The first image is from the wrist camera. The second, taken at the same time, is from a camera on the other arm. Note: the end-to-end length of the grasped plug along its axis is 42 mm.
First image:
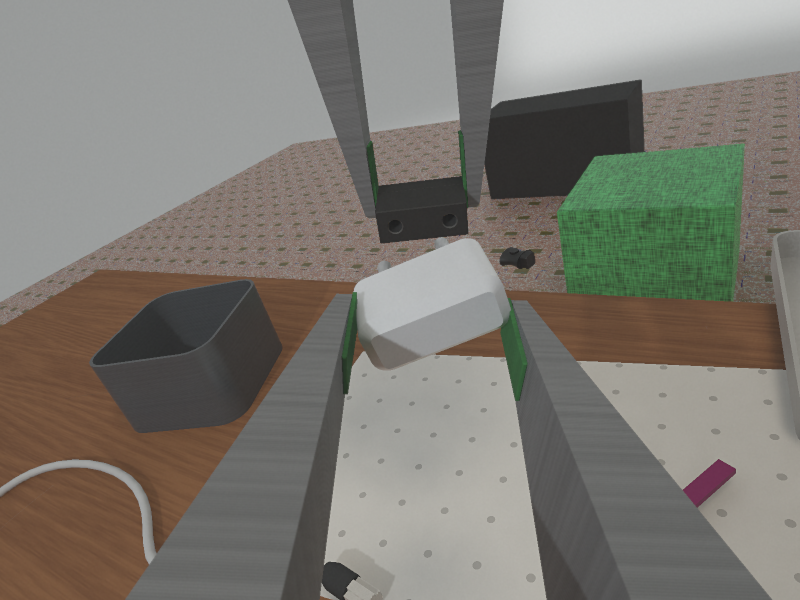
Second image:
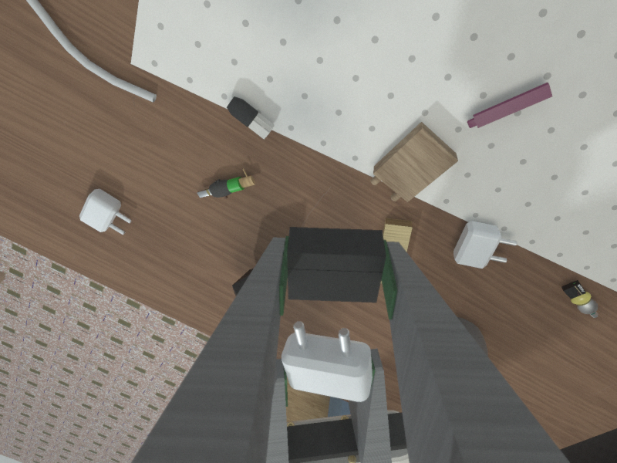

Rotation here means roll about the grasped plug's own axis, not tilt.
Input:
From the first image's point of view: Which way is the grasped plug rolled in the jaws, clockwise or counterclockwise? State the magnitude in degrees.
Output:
Counterclockwise, 23°

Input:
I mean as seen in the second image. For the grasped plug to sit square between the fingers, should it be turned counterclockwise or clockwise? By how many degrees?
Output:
Counterclockwise, 23°

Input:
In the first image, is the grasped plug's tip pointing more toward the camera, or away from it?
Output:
Away

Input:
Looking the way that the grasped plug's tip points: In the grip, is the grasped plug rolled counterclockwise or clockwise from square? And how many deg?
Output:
Counterclockwise, 23°
